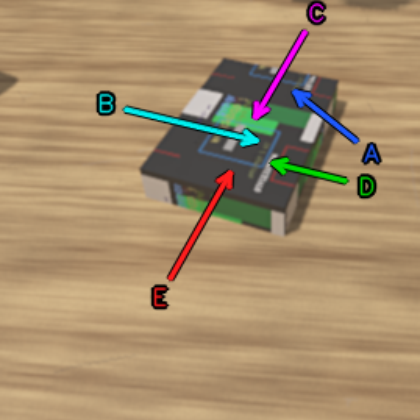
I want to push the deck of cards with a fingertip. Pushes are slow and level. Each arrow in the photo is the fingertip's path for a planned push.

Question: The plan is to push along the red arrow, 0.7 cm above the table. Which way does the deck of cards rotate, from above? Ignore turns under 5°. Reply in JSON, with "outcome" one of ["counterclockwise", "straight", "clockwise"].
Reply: {"outcome": "straight"}
